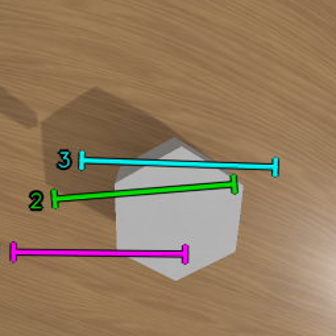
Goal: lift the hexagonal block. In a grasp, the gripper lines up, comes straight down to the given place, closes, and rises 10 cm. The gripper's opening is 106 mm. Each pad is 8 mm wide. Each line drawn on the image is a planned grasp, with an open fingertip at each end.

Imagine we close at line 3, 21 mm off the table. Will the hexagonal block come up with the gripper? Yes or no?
No
